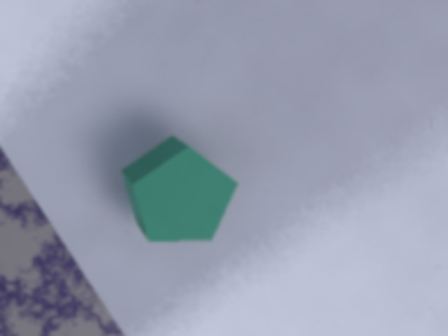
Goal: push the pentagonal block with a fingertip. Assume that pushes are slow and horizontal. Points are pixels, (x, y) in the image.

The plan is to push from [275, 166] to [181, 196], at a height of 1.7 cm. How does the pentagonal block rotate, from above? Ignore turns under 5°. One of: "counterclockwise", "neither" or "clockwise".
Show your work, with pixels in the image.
In the image, it goes mostly left.
The center of mass is at [175, 192]. Projected to the push's height, it's at [180, 196].
The push's line passes through the center of mass.
Pushing left, through the center of mass, slides it with almost no turn.
Answer: neither
